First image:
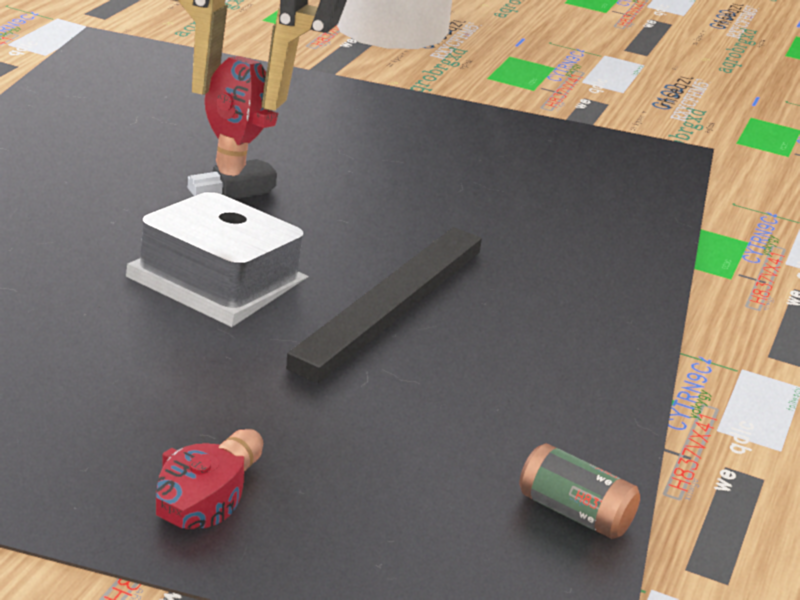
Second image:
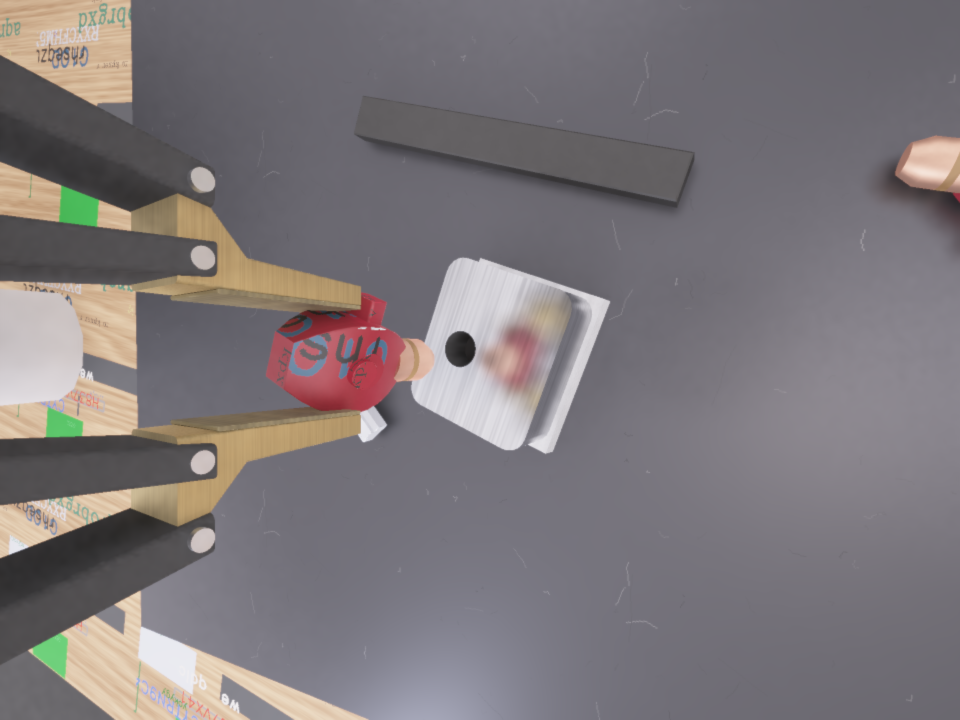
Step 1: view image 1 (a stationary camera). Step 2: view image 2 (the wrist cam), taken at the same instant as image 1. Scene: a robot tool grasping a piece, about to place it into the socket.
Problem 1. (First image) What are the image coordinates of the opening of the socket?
[232, 218]
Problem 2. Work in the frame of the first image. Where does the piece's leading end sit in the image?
[229, 172]
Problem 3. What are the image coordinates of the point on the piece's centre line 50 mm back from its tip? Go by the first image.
[243, 68]
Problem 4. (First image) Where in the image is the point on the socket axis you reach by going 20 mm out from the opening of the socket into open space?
[237, 179]
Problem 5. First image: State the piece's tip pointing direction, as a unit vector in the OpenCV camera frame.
[-0.17, 0.92, 0.35]
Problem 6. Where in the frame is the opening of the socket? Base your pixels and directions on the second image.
[460, 349]
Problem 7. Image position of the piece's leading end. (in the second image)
[424, 359]
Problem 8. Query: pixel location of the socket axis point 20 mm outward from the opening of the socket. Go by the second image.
[429, 347]
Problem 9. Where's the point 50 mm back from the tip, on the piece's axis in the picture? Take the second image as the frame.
[294, 359]
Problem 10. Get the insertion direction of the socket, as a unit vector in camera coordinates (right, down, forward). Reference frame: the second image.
[0.49, 0.00, 0.87]
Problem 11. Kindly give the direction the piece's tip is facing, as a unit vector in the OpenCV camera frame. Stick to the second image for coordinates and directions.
[0.59, 0.00, 0.81]
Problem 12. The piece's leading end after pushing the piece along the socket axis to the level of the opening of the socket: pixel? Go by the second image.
[460, 359]
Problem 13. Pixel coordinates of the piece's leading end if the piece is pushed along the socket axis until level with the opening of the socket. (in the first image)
[224, 216]
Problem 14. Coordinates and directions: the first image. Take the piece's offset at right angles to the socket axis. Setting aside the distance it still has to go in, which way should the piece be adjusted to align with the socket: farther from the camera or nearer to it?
Nearer
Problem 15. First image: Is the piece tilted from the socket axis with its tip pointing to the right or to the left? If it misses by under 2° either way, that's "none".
none
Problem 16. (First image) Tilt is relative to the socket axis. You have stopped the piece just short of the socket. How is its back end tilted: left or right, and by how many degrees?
Right, 1.5°
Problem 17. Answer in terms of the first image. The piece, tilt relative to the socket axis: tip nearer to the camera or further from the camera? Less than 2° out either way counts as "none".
nearer
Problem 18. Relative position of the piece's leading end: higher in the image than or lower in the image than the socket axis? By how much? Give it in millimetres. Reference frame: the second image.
lower, 4 mm
